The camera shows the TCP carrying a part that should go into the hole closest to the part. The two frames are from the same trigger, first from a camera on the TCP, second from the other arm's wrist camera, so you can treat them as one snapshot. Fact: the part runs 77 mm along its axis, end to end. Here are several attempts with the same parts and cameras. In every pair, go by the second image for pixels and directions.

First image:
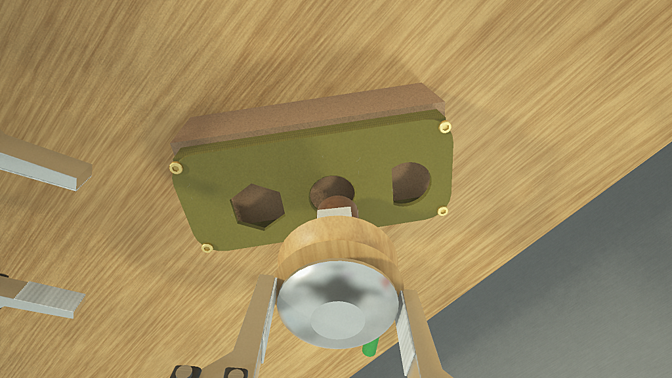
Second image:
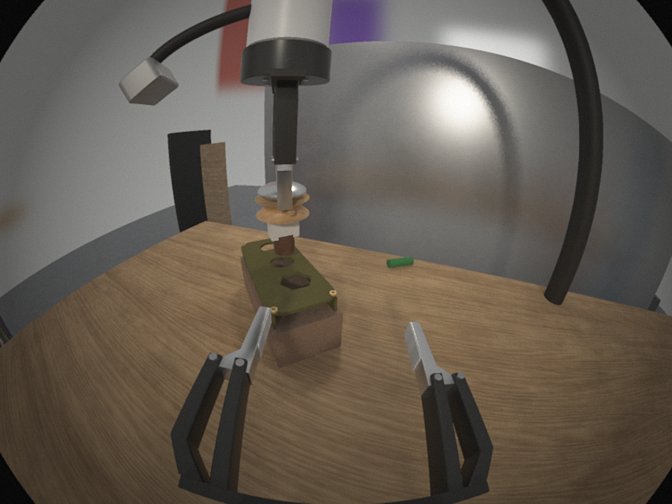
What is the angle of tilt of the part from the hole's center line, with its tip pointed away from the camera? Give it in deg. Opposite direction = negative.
5
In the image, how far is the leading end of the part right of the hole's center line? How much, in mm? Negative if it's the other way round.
3.5
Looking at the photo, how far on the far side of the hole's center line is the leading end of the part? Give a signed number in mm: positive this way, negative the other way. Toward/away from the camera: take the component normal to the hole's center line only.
2.4
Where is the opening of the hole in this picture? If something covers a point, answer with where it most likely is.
[282, 261]
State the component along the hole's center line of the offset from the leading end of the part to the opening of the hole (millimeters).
11.6

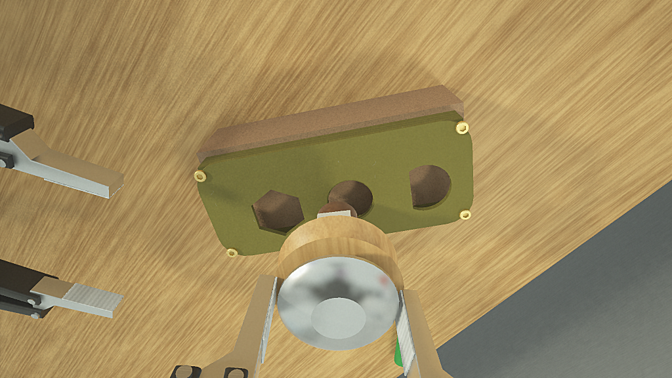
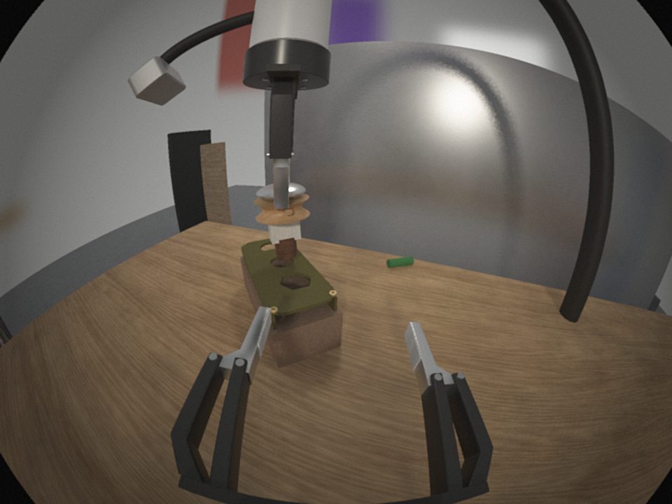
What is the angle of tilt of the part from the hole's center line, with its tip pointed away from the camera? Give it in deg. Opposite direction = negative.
0
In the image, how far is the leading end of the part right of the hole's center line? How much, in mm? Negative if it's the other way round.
5.8
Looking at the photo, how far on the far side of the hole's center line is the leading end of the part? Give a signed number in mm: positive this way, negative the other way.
-7.5
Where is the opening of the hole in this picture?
[282, 261]
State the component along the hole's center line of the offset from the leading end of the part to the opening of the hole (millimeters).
10.9

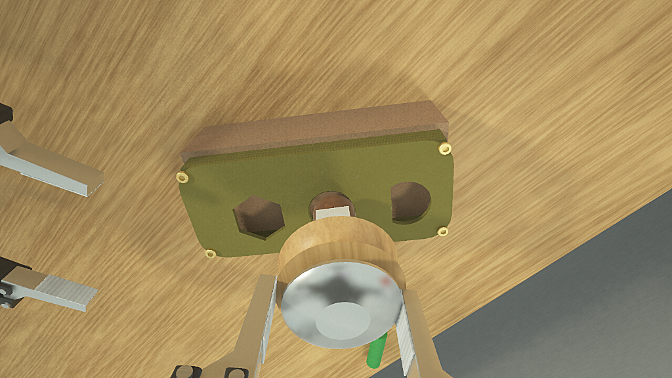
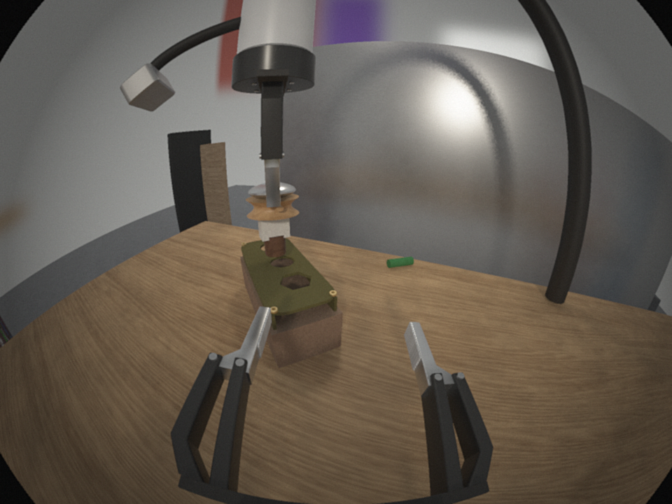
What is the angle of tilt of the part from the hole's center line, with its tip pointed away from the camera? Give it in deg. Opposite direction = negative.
-3
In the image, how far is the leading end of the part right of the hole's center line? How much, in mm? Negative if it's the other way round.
-6.4
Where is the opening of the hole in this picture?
[282, 261]
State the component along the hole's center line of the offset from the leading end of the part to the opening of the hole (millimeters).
10.2
